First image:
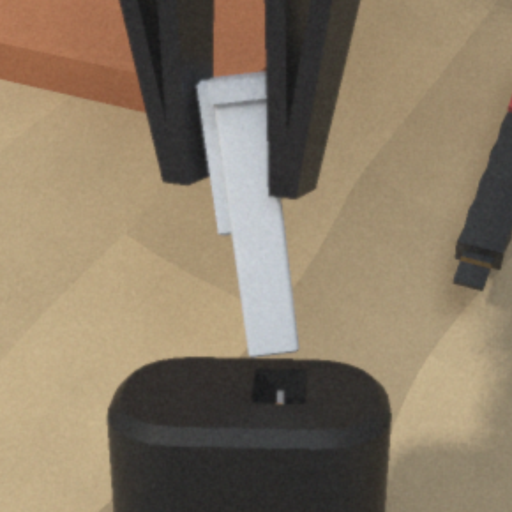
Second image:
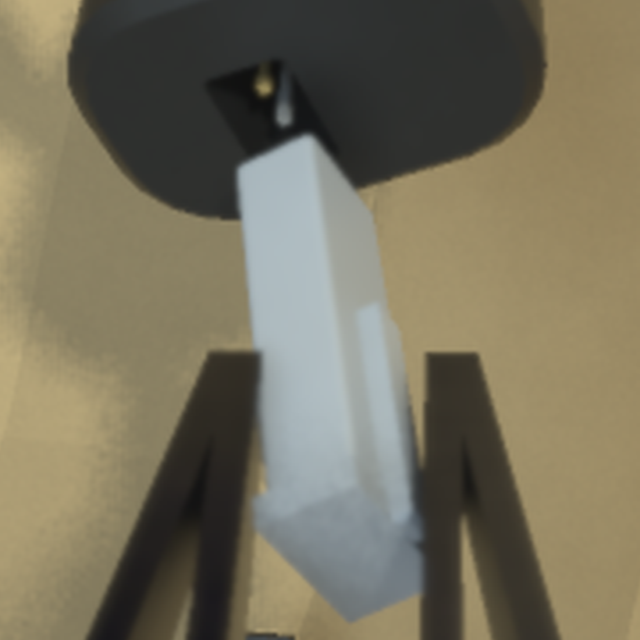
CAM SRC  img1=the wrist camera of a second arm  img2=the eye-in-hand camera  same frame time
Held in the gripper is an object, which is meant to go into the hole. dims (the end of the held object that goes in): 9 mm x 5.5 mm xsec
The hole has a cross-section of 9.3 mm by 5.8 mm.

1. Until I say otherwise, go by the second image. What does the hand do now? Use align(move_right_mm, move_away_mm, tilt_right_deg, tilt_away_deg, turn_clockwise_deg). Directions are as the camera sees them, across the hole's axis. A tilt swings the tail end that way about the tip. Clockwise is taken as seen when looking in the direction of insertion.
align(-2.6, -2.8, -8, 1, 4)

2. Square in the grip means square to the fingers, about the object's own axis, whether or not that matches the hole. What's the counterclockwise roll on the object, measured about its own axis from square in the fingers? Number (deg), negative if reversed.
+27

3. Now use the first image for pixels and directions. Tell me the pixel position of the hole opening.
[279, 385]

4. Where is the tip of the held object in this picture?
[273, 342]

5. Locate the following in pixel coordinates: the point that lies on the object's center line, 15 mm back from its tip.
[255, 209]

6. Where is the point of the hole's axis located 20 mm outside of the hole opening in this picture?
[282, 205]

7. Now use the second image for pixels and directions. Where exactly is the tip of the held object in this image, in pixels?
[306, 191]

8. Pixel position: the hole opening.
[272, 119]

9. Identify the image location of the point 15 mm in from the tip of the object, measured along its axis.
[328, 366]

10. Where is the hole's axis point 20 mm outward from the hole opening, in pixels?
[248, 352]

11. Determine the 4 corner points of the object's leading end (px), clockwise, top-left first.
[233, 166], [309, 130], [375, 216], [302, 250]

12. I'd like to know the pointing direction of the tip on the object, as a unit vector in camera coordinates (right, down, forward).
[-0.17, -0.62, 0.77]

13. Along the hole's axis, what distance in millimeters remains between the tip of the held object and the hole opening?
4 mm

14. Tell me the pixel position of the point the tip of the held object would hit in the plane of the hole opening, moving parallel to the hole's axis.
[309, 154]

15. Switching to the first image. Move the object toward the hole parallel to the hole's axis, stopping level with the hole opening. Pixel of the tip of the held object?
[272, 372]

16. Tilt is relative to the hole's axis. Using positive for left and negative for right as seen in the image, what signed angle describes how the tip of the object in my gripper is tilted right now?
-8°

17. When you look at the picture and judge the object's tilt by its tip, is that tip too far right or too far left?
The tip is too far right.
